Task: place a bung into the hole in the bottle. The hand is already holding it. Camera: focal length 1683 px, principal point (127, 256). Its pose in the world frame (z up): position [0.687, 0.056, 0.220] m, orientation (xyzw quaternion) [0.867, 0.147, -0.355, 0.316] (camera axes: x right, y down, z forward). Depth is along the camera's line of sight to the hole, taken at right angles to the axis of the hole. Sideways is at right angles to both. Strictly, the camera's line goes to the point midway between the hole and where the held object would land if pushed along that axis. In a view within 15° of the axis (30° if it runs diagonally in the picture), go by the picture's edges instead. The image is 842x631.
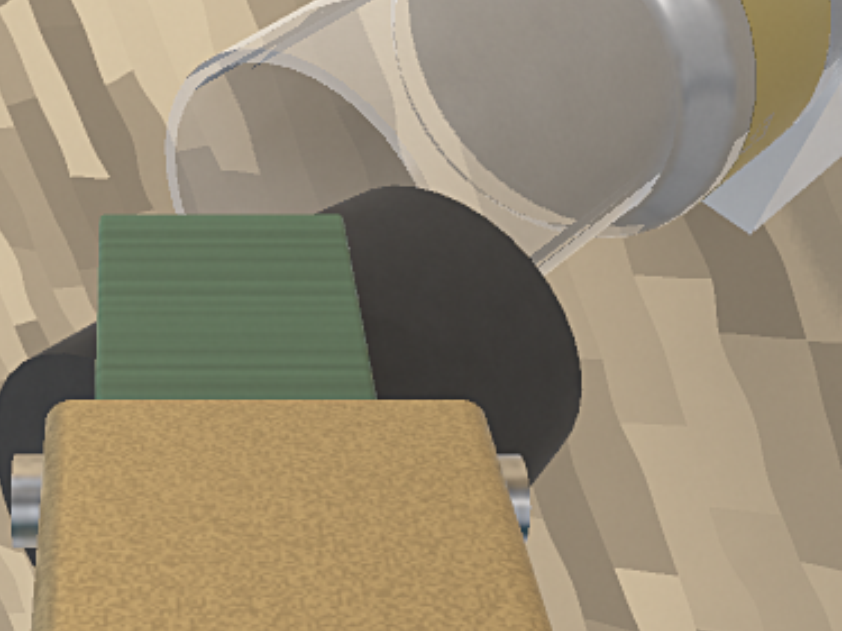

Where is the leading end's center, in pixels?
(441, 332)

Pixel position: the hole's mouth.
(300, 224)

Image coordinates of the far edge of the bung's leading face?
(356, 384)

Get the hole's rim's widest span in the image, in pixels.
348 px

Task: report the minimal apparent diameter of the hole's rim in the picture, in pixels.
218 px

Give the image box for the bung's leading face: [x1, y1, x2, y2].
[317, 185, 581, 471]

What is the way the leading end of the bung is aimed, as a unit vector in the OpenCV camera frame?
[0.70, -0.44, 0.56]

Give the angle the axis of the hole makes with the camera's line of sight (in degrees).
51.3 degrees

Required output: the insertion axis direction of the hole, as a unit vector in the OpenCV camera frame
[0.71, -0.44, 0.55]

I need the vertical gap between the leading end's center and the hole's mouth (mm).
6.5 mm

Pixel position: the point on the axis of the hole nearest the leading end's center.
(257, 252)

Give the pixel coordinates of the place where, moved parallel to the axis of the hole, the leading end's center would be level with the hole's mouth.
(483, 299)

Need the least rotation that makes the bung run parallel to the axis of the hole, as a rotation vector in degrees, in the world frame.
[1, 0, 0]

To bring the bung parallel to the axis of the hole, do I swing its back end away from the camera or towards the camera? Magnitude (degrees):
Away, 0.8 degrees

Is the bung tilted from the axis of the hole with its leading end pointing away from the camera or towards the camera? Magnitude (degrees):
Away, 0.8 degrees

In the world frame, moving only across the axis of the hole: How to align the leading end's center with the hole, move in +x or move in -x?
-x

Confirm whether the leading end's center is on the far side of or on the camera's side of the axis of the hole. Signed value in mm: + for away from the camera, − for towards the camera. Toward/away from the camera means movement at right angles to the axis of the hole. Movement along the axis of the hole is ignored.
-15.2

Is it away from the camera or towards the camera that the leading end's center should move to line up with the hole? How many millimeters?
Away, 15.2 mm

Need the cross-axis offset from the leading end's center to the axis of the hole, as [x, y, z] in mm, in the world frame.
[-21.6, -4.3, 0.0]

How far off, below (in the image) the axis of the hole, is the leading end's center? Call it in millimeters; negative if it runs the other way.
15.9
